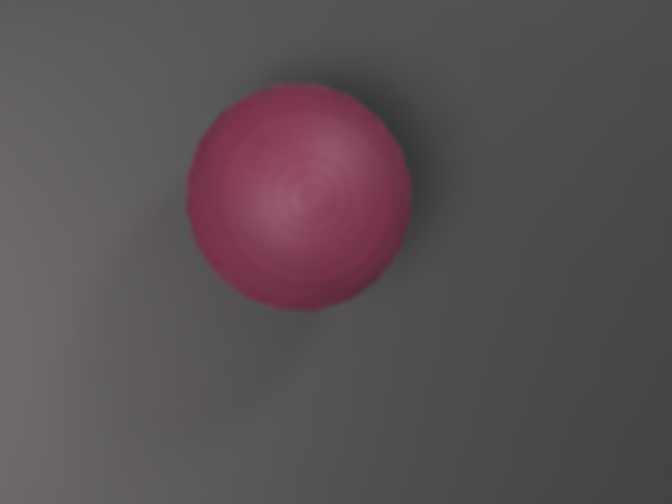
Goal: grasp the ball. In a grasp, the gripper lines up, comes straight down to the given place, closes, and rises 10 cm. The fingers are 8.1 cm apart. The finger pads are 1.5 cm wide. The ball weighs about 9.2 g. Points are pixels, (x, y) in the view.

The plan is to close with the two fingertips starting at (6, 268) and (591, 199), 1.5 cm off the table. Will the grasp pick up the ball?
Yes
